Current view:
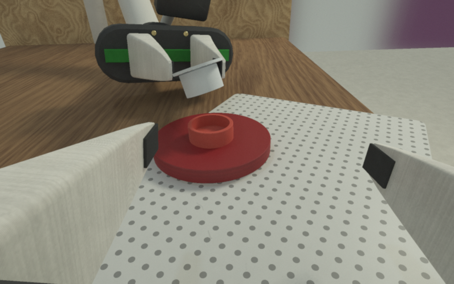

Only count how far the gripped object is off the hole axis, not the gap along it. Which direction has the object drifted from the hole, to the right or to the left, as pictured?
It has drifted to the left.
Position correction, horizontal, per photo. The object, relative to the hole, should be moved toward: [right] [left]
Right
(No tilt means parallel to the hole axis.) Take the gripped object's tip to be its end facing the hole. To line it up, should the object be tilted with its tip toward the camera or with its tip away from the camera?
Tilt it 15° with its tip away from the camera.
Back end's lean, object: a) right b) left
b
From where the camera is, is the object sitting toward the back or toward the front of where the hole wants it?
back
